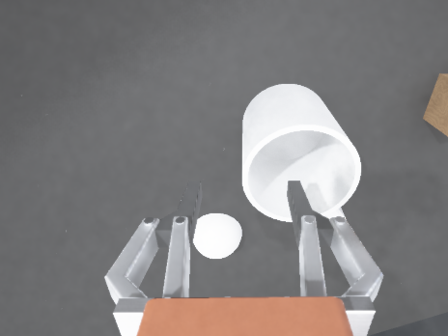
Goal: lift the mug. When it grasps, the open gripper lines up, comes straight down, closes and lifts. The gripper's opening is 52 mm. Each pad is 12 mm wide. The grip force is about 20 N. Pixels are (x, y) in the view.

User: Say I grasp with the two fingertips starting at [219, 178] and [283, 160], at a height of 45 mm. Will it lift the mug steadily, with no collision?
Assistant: Yes.
